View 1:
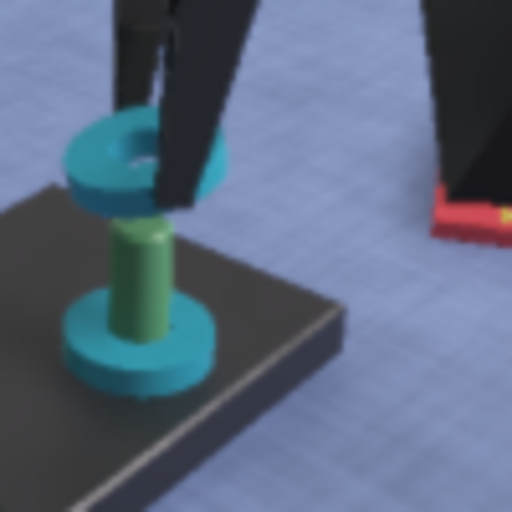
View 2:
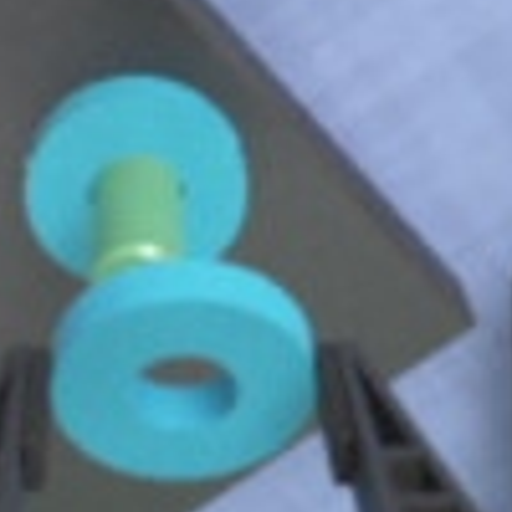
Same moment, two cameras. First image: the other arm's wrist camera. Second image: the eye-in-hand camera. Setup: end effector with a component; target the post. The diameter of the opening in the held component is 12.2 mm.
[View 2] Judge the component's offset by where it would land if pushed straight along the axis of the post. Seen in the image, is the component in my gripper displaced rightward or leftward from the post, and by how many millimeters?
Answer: Rightward, 5 mm

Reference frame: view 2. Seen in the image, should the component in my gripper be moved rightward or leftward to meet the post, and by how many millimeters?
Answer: Leftward, 5 mm

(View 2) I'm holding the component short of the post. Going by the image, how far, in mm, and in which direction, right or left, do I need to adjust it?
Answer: 5 mm, left

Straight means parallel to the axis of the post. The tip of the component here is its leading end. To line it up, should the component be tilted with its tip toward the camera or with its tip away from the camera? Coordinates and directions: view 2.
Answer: Tilt it 12° with its tip away from the camera.

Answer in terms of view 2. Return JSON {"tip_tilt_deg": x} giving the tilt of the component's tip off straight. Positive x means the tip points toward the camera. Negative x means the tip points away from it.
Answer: {"tip_tilt_deg": 12}

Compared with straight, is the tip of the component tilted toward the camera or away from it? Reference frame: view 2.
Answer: The tip is tilted 12° toward the camera.
